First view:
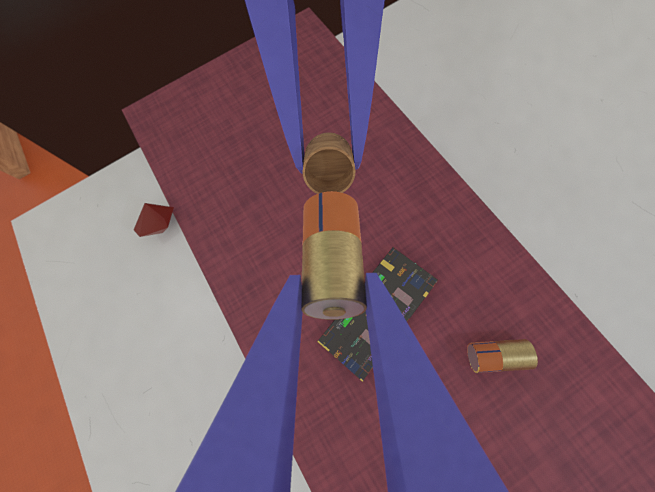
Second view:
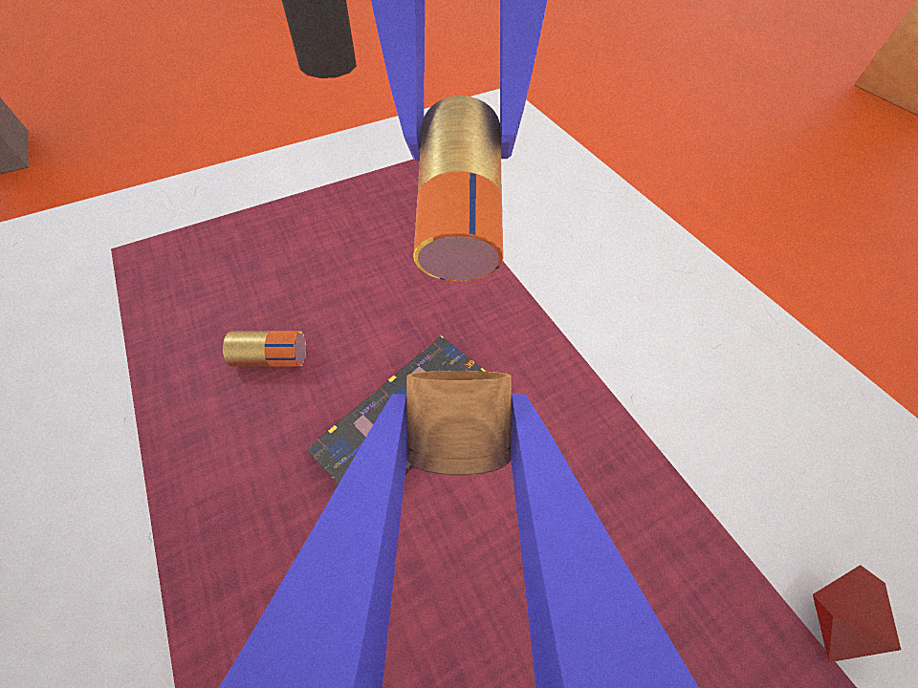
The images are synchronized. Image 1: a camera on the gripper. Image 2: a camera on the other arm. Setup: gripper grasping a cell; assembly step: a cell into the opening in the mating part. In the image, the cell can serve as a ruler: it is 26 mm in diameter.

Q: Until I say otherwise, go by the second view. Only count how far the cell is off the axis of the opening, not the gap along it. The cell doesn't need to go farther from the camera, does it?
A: No, it doesn't.
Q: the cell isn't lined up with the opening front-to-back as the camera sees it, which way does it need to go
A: forward, toward the camera
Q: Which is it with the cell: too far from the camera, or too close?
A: Too far from the camera, 3.5 mm.
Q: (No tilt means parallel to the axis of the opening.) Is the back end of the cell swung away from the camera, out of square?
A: Yes
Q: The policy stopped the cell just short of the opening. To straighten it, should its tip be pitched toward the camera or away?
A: Its tip should be pitched away from the camera.
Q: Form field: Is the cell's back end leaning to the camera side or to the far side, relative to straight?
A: The back end leans 21.9° to the far side.
